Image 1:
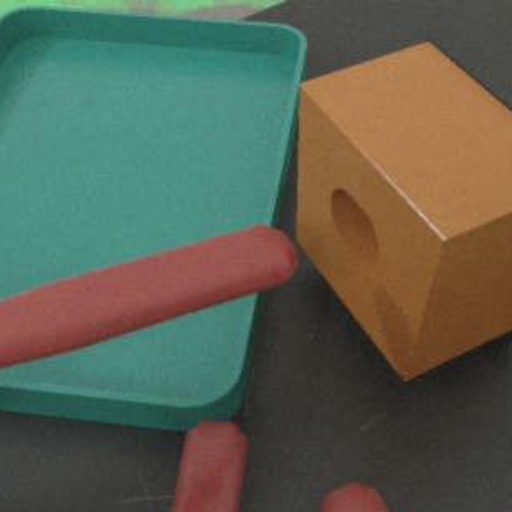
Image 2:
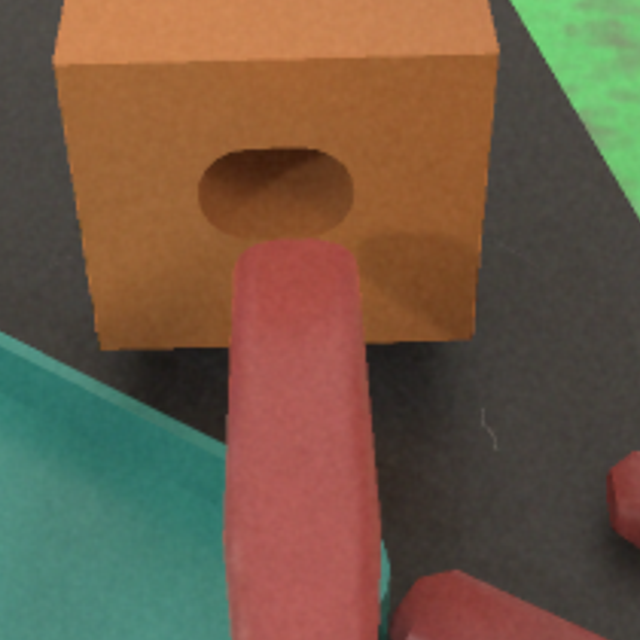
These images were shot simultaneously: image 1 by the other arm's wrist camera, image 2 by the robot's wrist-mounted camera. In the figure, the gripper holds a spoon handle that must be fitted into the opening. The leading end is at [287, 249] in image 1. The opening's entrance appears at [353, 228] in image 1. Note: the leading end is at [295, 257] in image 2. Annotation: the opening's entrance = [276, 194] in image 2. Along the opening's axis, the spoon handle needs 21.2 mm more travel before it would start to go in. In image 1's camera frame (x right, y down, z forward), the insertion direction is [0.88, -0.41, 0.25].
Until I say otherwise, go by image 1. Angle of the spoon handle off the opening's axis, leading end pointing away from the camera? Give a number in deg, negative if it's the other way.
5
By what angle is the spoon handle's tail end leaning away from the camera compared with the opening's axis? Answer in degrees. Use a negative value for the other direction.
-5
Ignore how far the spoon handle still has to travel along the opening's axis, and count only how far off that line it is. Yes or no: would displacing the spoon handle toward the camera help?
No
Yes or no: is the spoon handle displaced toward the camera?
Yes
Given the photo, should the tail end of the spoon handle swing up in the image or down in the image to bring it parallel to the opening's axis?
Down
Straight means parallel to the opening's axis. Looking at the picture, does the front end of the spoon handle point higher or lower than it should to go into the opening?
lower
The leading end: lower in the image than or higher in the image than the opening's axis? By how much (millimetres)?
Higher, 1 mm
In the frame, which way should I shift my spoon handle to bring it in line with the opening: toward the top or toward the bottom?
bottom
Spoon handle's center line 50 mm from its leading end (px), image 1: [87, 309]
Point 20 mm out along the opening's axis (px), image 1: [286, 254]
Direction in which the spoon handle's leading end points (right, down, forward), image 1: [0.87, -0.34, 0.35]
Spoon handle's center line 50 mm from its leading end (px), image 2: [301, 500]
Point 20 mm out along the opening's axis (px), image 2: [277, 280]
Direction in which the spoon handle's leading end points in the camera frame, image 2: [-0.02, -0.63, 0.78]
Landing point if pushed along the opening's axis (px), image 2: [292, 167]
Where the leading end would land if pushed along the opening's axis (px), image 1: [361, 220]
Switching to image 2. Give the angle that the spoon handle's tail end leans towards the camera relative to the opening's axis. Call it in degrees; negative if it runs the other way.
7
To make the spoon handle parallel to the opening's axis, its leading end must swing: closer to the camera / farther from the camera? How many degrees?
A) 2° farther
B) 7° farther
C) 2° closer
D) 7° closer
D
